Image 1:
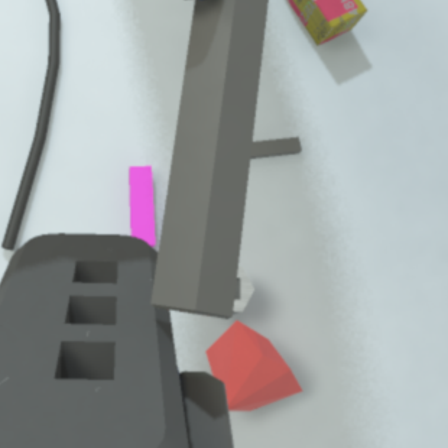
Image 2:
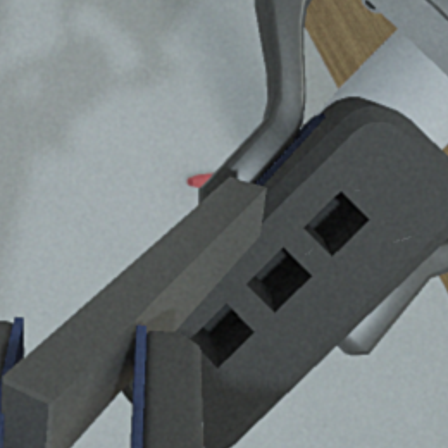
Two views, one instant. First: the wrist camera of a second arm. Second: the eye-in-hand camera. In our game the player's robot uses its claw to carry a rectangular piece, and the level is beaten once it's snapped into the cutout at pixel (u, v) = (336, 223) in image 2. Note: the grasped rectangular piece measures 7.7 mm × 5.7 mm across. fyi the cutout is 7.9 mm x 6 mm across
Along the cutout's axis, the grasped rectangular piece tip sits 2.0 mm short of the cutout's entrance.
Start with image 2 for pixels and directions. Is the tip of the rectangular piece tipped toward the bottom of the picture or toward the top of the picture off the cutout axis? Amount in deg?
11° up
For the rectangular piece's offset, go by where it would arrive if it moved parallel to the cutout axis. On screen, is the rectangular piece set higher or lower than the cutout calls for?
higher
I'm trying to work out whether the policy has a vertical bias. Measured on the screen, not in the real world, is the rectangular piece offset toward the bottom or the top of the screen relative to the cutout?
Top
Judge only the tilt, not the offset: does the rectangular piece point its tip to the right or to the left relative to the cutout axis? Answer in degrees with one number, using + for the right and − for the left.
23
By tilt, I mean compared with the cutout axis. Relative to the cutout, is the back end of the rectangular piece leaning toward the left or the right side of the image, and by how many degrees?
Toward the left side, 23 degrees
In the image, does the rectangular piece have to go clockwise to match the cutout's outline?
Yes.
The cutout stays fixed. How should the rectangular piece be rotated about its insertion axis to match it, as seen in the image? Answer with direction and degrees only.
clockwise 35 degrees
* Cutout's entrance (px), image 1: (86, 359)
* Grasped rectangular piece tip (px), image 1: (190, 313)
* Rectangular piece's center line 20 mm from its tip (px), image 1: (212, 144)
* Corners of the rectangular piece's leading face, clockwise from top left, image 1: (150, 306), (194, 313), (232, 320), (186, 313)
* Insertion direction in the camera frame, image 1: [-0.02, 0.99, 0.15]
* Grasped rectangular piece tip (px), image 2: (245, 205)
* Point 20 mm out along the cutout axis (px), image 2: (358, 257)
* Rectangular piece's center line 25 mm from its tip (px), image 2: (171, 279)
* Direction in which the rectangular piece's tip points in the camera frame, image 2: [0.48, -0.18, 0.86]
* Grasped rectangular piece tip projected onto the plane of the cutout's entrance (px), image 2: (245, 202)
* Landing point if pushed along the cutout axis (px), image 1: (189, 329)
